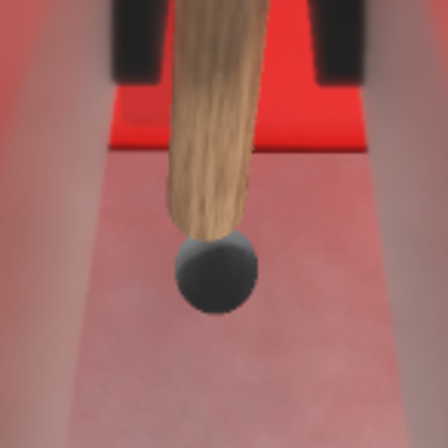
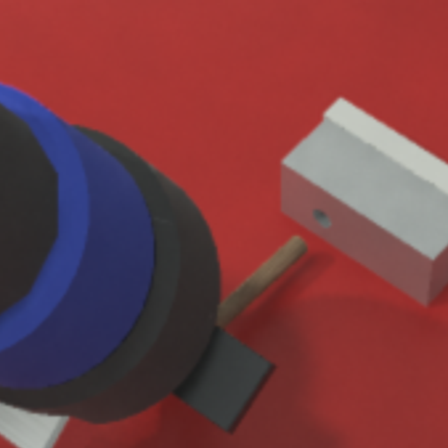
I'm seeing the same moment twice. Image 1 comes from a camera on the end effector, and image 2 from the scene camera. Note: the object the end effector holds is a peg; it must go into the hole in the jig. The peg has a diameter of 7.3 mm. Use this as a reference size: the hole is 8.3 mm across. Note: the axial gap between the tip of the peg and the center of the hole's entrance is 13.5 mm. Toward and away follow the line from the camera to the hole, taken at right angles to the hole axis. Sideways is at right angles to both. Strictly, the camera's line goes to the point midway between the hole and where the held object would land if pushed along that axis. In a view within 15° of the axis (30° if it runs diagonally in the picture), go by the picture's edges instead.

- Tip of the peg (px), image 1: [206, 199]
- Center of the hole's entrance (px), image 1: [216, 268]
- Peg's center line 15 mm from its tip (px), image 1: [213, 115]
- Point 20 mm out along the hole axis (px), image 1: [214, 167]
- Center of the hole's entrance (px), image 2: [321, 218]
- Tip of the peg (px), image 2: [300, 244]
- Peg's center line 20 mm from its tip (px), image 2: [262, 278]
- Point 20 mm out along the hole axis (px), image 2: [287, 254]
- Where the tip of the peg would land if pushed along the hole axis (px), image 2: [323, 220]
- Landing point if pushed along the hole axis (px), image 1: [208, 265]
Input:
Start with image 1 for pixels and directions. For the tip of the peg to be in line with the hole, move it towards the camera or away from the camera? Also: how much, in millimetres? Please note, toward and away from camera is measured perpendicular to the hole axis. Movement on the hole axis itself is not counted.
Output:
0.3 mm towards
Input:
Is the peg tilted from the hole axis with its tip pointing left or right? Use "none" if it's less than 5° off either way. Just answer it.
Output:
none
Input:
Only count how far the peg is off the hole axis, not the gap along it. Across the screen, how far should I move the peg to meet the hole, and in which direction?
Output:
0.8 mm to the right
